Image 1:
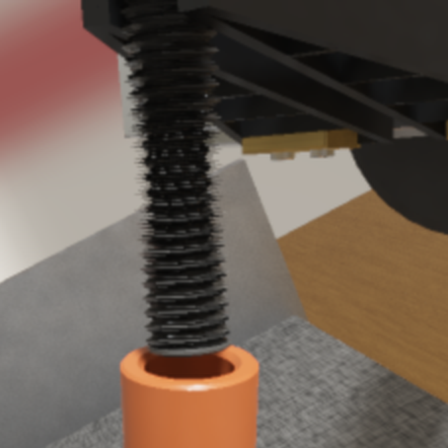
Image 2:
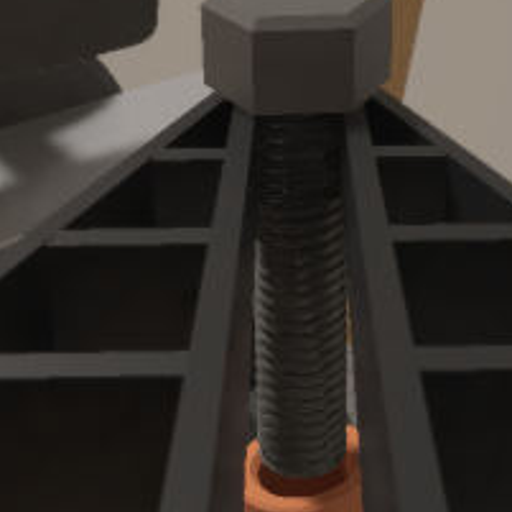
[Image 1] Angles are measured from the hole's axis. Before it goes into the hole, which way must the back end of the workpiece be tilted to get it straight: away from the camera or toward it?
The back end must be tilted 8° toward the camera.
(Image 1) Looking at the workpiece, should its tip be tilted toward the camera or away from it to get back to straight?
away
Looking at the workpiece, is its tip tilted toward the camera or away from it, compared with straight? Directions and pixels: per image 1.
toward
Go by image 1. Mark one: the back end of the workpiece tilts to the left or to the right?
left
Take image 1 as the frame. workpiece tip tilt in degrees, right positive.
4
